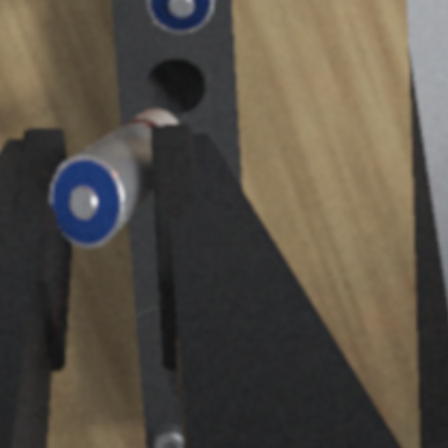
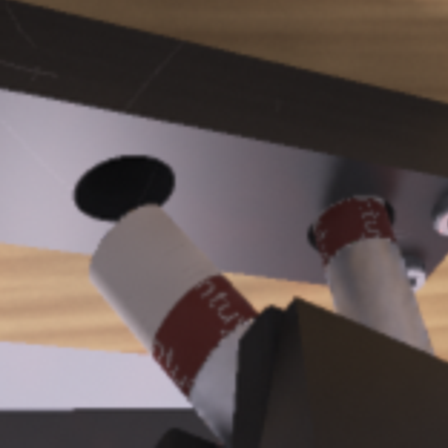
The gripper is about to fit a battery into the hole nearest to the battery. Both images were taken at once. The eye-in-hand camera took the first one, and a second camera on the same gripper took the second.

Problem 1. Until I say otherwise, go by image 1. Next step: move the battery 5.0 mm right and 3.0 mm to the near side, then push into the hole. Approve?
Not yet. Tilt the battery's back end 12.7° right and 28.6° to the far side, pivoting on its leading end. Then make that move, and push it straight in.
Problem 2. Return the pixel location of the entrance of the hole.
(176, 86)
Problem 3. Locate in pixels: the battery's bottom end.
(157, 139)
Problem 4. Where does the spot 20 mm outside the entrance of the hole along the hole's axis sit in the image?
(186, 154)
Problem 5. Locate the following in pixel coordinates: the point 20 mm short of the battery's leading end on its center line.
(131, 161)
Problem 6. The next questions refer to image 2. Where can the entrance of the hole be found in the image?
(125, 189)
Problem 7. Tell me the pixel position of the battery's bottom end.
(125, 243)
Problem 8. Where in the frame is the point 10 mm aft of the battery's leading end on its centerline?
(181, 306)
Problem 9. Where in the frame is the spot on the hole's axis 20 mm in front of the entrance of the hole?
(140, 346)
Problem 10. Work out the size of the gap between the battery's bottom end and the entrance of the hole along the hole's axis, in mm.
11.4 mm
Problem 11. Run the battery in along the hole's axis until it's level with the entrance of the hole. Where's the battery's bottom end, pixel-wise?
(117, 159)
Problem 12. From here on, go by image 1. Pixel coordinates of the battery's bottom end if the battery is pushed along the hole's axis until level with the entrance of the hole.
(154, 102)
